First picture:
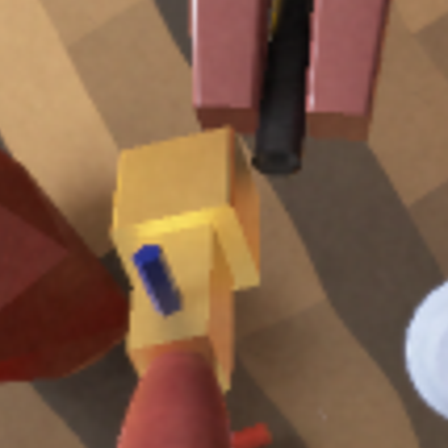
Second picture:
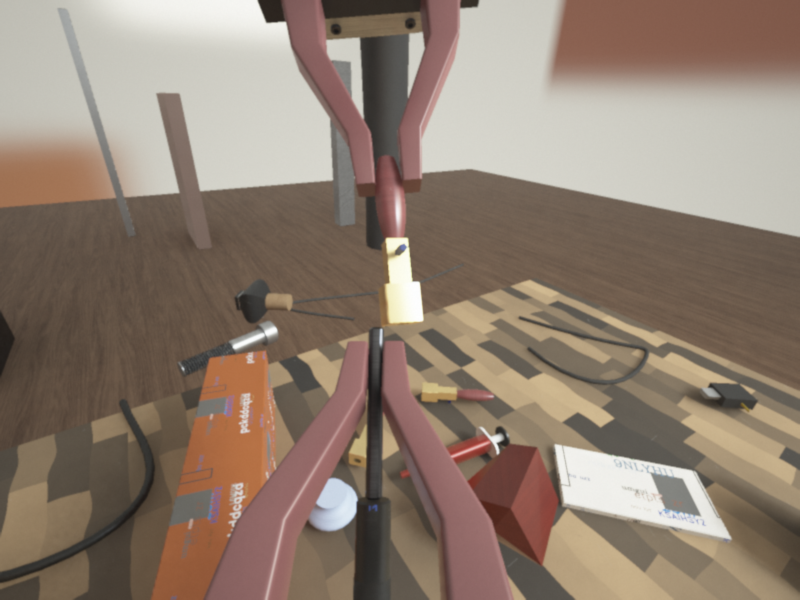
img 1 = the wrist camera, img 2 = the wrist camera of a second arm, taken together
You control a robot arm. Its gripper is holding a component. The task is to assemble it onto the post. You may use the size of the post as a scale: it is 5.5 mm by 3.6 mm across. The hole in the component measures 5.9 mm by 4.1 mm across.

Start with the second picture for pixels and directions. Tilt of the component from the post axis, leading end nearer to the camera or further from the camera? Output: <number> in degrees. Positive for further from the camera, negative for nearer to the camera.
7.7
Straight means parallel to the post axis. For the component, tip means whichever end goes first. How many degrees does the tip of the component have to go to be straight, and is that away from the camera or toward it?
7.7°, toward the camera
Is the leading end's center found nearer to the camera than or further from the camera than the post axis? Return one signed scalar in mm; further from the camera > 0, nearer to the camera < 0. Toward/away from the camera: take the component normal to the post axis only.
0
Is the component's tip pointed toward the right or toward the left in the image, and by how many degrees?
Toward the right, 5.6°
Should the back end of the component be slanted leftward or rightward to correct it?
It should be slanted rightward.
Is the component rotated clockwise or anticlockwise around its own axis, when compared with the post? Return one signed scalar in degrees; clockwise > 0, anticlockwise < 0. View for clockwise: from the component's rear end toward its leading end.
-15.5
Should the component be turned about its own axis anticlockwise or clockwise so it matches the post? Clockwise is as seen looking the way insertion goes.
clockwise
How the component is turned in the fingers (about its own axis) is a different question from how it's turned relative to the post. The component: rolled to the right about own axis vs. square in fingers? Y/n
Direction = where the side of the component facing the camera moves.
yes
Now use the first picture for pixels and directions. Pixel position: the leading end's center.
(191, 176)
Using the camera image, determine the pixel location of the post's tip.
(275, 169)
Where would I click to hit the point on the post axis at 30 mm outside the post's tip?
(247, 383)
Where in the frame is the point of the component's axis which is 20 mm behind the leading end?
(184, 296)
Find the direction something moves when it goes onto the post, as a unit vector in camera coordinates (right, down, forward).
[0.11, -0.76, 0.64]
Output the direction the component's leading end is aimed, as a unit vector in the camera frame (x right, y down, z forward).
[0.02, -0.67, 0.74]
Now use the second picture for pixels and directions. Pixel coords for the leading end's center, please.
(401, 324)
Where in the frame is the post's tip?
(376, 327)
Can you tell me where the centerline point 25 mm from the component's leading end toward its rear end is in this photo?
(395, 256)
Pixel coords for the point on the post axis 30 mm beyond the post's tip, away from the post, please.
(377, 249)
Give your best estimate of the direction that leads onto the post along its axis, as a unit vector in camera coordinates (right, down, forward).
[0.00, 0.97, -0.26]
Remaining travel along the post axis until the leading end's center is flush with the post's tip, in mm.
1 mm
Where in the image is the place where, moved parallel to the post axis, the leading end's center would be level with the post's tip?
(401, 327)
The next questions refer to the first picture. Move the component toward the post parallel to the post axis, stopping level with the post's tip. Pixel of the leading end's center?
(192, 167)
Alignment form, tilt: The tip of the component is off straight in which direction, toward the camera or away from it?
The tip is off straight by 8.4° away from the camera.
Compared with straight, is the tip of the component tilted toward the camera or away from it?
The tip is tilted 8.4° away from the camera.
